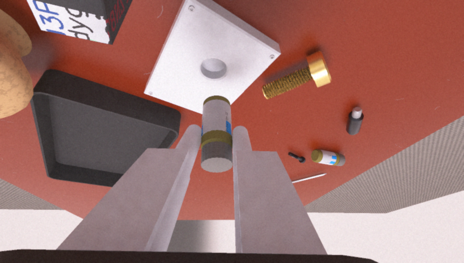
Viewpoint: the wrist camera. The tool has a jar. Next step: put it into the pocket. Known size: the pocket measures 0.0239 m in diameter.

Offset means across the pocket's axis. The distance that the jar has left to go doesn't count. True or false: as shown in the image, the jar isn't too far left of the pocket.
True
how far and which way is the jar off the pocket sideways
3.3 mm right
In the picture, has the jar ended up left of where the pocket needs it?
No
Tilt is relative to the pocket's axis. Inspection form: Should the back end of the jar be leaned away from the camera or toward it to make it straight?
The back end should be leaned 3.5° away from the camera.
